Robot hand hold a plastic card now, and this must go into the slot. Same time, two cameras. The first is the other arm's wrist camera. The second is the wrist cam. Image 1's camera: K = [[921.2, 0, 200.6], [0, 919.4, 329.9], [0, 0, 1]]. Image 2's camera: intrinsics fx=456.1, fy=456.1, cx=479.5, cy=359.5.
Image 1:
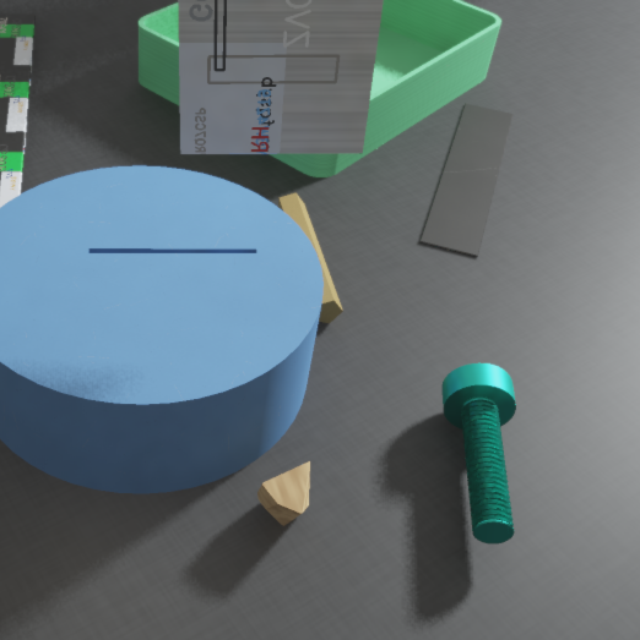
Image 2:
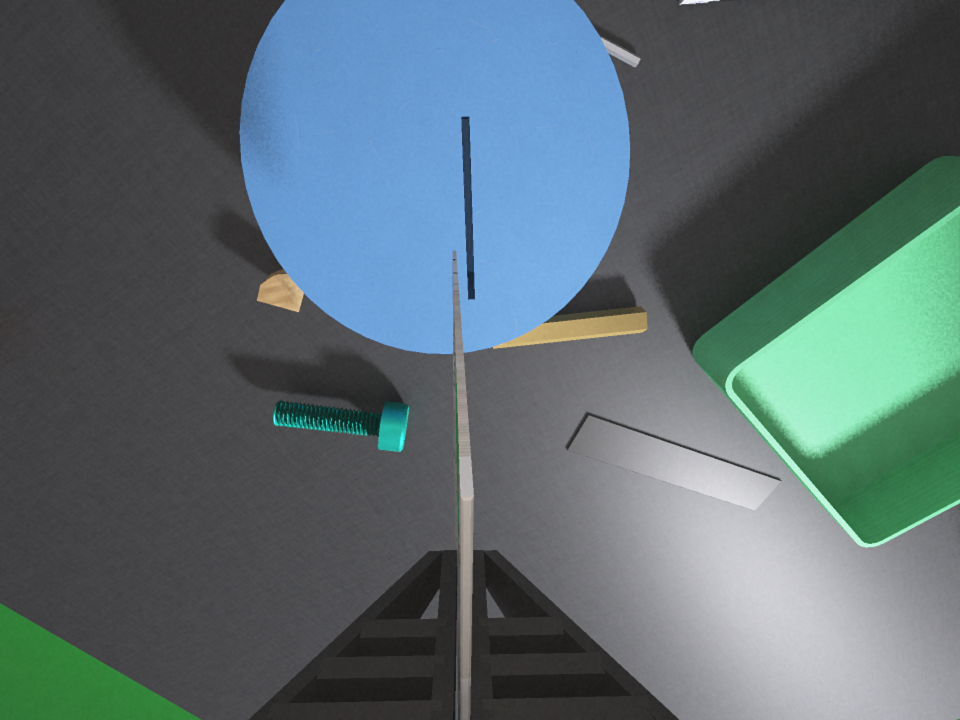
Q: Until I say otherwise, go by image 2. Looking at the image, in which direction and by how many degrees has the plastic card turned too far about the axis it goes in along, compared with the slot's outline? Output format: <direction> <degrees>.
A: clockwise 3

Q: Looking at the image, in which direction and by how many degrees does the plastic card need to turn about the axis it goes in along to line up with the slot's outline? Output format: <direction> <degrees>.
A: counterclockwise 3

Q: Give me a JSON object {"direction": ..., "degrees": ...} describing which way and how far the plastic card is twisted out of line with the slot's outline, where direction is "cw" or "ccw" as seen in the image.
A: {"direction": "cw", "degrees": 3}

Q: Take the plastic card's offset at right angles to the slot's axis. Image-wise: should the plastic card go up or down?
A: Up

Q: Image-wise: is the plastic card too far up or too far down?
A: Too far down

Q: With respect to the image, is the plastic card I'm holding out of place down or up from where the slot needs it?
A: down

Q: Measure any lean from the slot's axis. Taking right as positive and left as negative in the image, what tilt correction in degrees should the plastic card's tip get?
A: 2°

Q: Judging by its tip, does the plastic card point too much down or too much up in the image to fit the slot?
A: down

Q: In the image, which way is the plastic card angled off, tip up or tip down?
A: Tip down

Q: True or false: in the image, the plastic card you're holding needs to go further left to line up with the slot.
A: False

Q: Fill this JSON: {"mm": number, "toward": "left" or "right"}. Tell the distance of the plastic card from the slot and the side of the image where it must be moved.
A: {"mm": 4.3, "toward": "right"}

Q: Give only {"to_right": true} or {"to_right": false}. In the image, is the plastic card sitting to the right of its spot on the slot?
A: {"to_right": false}
